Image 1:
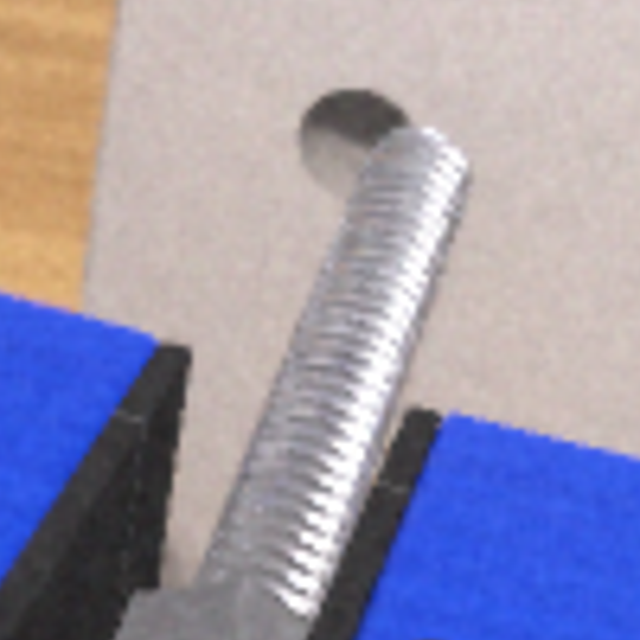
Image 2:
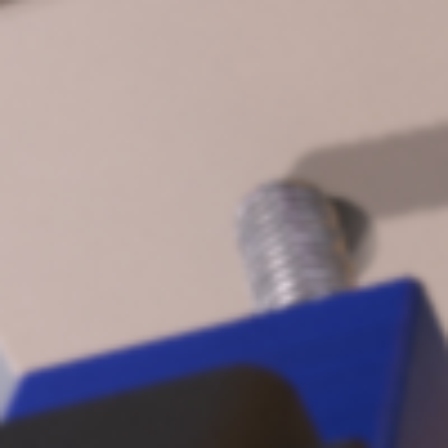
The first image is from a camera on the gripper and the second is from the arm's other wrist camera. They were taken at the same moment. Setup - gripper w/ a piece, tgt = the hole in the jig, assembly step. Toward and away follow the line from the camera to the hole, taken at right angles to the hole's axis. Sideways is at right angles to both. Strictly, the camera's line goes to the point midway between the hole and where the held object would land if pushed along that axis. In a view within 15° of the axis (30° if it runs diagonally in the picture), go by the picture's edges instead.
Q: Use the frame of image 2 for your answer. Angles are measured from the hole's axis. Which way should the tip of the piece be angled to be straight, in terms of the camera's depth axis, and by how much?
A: Toward the camera, 4°

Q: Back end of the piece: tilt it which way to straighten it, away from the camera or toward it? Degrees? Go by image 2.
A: Away from the camera, 4°

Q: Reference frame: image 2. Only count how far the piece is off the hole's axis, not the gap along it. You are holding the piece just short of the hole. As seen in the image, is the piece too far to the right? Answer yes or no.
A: No

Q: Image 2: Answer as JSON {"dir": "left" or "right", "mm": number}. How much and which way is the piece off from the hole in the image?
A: {"dir": "left", "mm": 2.2}

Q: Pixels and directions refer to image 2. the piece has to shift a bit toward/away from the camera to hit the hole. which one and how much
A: away, 3.3 mm

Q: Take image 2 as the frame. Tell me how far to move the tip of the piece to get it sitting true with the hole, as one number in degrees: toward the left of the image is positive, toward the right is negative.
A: -9°
